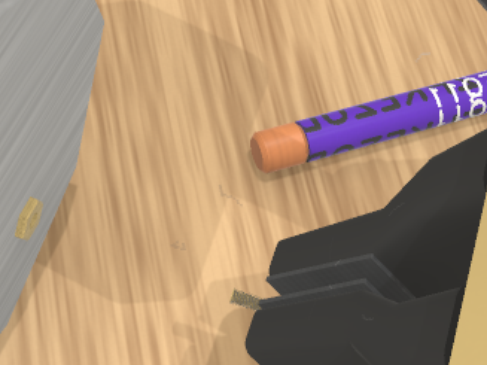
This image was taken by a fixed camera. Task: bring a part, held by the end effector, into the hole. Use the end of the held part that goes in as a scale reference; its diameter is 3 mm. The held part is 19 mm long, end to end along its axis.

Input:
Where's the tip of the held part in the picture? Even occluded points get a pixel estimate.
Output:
[231, 295]
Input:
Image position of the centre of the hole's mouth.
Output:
[33, 220]
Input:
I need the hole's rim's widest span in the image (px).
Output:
18 px
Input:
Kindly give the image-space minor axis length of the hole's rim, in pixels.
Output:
5 px
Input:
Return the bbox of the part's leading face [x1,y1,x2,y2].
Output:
[229, 287, 234, 303]
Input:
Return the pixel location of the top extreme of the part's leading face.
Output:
[234, 287]
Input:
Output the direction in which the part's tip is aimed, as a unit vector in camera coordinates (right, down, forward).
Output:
[-0.95, -0.27, 0.18]
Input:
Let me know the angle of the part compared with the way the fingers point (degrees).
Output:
46°
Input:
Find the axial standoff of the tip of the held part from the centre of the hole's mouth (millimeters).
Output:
40.6 mm
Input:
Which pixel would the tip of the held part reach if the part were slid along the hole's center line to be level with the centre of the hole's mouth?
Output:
[34, 217]
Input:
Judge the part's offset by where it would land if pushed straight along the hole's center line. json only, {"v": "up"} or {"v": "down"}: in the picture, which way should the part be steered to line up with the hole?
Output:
{"v": "down"}
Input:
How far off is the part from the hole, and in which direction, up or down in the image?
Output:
0.7 mm up
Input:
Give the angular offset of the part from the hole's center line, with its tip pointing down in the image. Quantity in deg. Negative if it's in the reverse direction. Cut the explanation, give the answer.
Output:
3
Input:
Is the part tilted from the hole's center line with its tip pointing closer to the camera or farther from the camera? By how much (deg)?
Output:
closer, 4°
